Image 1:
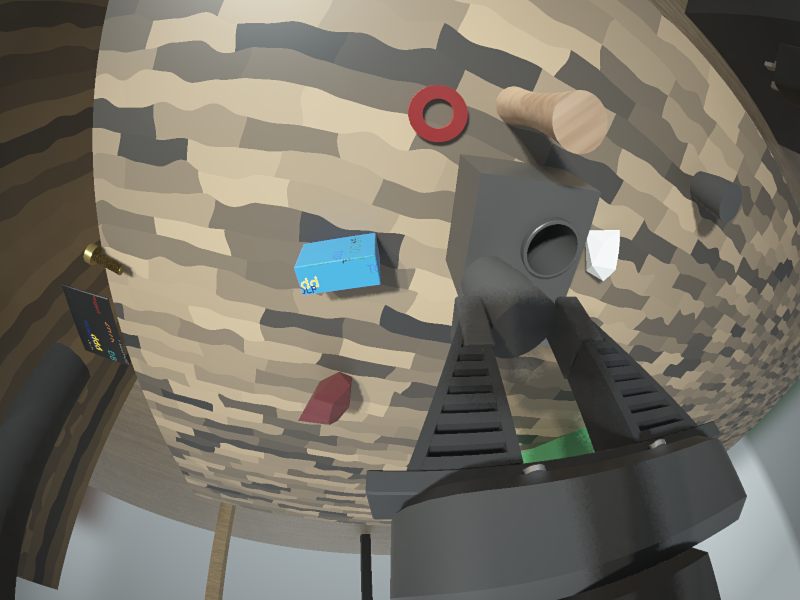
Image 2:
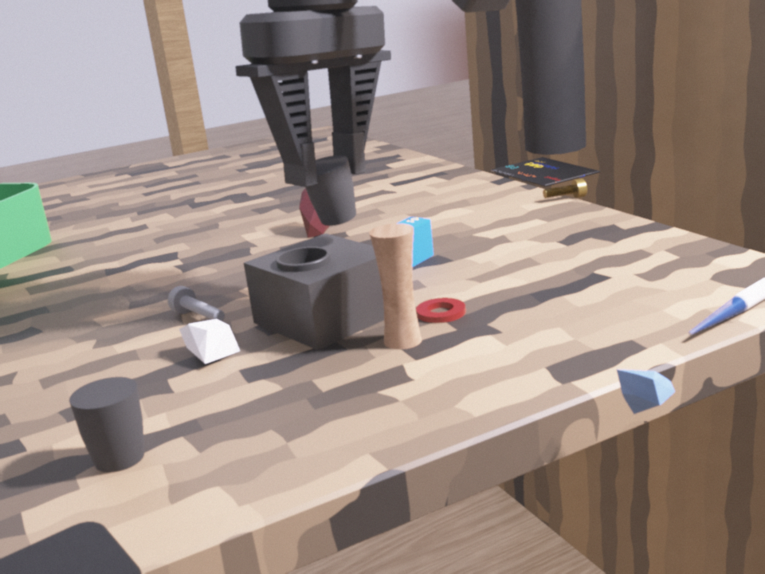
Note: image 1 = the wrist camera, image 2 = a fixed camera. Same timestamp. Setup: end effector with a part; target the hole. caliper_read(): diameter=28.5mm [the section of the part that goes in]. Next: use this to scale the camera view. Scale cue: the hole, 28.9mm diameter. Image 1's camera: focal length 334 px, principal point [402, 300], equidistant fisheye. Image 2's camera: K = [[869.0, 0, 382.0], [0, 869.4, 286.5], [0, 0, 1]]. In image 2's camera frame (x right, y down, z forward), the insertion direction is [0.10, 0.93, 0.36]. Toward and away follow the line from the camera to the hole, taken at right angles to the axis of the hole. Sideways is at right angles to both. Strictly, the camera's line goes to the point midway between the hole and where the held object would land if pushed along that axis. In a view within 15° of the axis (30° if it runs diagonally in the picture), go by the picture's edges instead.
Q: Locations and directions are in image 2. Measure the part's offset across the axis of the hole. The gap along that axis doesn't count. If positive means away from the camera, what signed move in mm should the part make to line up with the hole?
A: -30.6 mm
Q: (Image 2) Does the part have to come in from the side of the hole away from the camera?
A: Yes
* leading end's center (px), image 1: [484, 278]
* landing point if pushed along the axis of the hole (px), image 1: [478, 265]
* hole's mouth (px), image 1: [553, 250]
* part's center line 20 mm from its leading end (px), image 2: [330, 188]
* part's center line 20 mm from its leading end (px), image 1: [505, 305]
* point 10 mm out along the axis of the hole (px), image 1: [561, 260]
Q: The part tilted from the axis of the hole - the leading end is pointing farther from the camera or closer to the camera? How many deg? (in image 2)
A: 5.9 degrees farther
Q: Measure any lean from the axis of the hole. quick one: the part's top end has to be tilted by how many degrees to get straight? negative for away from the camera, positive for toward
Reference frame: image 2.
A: -5.9°
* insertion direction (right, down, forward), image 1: [-0.06, -0.59, 0.80]
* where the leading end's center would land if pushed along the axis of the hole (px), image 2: [340, 235]
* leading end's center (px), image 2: [338, 217]
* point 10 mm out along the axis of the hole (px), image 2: [300, 239]
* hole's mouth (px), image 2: [302, 255]
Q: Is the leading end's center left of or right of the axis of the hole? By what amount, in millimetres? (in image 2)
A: 24.7 mm right
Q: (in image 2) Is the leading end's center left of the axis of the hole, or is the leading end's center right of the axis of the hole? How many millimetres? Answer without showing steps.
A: 24.7 mm right
